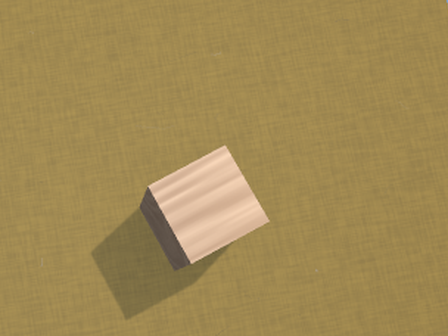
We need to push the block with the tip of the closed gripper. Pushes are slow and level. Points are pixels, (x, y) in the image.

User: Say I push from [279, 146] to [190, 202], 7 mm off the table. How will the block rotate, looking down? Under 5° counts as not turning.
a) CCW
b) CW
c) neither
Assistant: a
